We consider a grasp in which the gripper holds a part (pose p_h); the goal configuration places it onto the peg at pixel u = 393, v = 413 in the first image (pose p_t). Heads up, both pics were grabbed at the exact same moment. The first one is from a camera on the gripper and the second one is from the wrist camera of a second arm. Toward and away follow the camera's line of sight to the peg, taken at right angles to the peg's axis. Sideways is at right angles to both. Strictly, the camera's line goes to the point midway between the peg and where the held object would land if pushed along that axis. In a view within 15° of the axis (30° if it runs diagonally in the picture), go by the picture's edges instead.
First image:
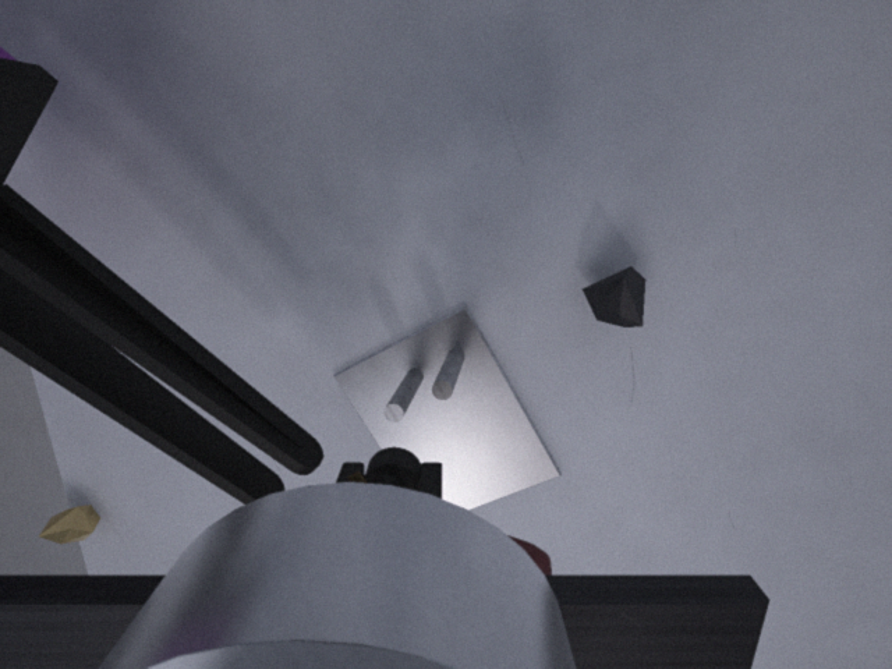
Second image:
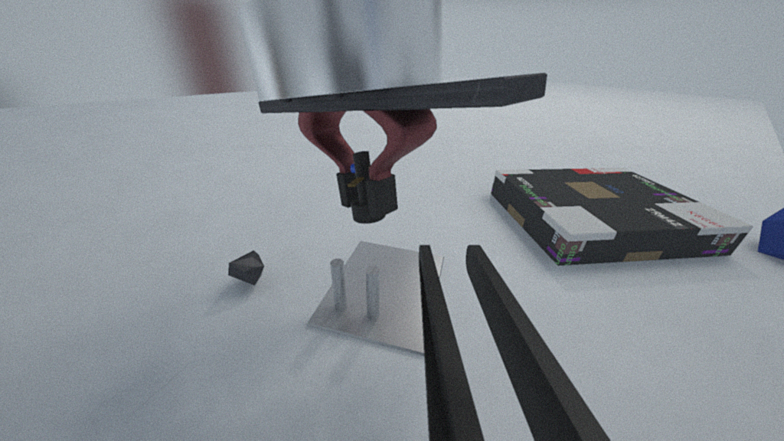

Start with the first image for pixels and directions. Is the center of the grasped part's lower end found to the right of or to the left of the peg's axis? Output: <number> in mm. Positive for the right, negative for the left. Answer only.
8
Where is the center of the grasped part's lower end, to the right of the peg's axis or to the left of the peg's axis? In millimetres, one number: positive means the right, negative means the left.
8
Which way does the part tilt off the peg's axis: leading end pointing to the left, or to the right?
left
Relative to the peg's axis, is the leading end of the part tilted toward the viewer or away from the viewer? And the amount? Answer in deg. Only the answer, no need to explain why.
away, 4.3 degrees
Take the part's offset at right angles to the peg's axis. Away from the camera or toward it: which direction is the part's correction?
Toward the camera.
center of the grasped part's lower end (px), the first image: (395, 470)
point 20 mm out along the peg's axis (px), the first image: (374, 445)
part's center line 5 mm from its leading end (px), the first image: (393, 481)
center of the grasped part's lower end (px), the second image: (369, 217)
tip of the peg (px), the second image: (372, 269)
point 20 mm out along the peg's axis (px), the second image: (372, 235)
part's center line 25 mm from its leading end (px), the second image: (362, 163)
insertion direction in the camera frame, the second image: [-0.03, 0.86, 0.51]
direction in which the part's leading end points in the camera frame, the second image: [0.09, 0.91, 0.41]
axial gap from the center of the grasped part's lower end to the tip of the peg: 24 mm
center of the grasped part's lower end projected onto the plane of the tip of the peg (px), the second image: (370, 259)
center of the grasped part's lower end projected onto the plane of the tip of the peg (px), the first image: (415, 427)
